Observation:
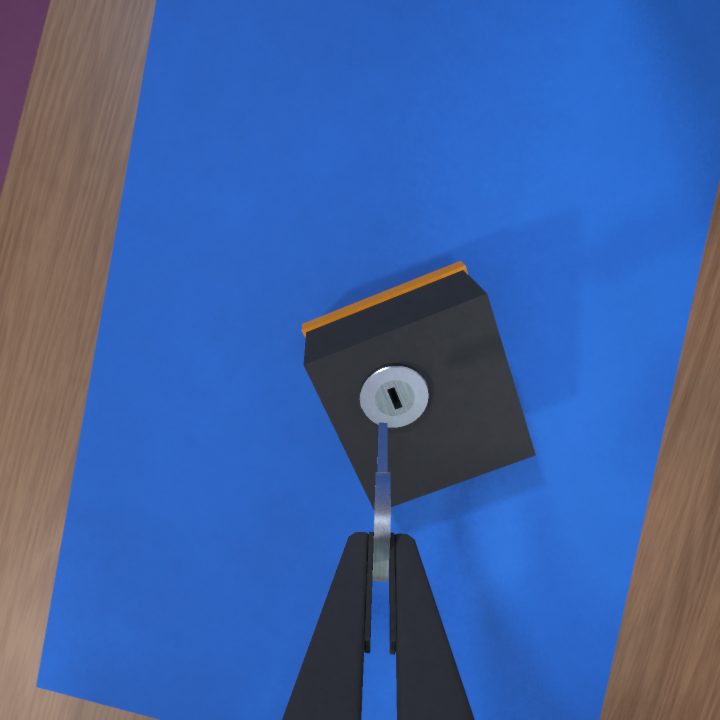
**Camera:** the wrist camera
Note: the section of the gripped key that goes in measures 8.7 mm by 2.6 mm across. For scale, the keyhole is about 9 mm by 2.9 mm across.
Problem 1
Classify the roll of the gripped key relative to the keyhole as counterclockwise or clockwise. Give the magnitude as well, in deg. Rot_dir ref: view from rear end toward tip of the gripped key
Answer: 22 degrees clockwise
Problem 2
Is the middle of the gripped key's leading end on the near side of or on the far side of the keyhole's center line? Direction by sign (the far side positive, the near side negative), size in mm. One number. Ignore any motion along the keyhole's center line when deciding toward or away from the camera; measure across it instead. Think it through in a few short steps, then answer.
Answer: Tip at (382, 429), keyhole at (394, 398)
Gap along the axis ≈ 27.4 mm
Pushed straight in, it lands at (374, 389)
Its miss has a component of 13.0 px to the near side
Scale that way ≈ 2.44 px/mm
Offset = 13.0 / 2.44 = 5.3 mm
Answer: -5.3
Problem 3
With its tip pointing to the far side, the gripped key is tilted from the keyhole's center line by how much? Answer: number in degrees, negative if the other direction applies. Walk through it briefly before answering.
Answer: If it were straight, the gripped key would be seen about 32° from end-on
It's seen about 33° from end-on
Its rear end leans 33 - 32 = 1° to the far side, so its tip points to the near side
Answer: -1
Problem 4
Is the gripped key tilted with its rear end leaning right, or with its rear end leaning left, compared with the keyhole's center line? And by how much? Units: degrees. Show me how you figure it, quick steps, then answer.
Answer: Tip at (382, 429)
50 mm back along its center line: (381, 550)
If it were straight, that would be at (406, 544)
The difference has a component of 25.7 px left
At about 4.41 px/mm, that's 25.7 / 4.41 = 5.8 mm
Its rear end leans asin(5.8 / 50) = 7° that way, so its tip points right
Answer: 7 degrees left
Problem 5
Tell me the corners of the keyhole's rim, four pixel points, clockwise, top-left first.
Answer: (386, 389), (394, 386), (402, 406), (395, 409)
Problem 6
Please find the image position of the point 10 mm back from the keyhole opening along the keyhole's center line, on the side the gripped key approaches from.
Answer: (398, 411)
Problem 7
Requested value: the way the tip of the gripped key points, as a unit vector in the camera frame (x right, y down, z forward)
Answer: [0.05, -0.43, 0.90]
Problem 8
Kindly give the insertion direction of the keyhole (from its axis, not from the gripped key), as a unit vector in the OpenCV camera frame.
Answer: [-0.07, -0.40, 0.91]
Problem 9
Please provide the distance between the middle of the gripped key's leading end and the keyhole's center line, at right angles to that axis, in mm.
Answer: 8.3
